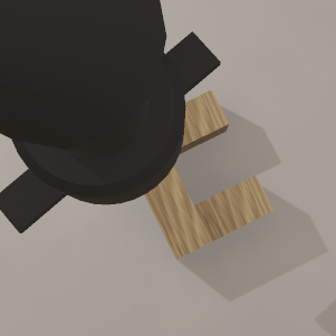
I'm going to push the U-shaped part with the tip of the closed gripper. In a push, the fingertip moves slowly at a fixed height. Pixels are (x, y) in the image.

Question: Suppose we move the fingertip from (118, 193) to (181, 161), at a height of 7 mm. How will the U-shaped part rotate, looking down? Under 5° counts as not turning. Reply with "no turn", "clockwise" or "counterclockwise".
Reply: clockwise
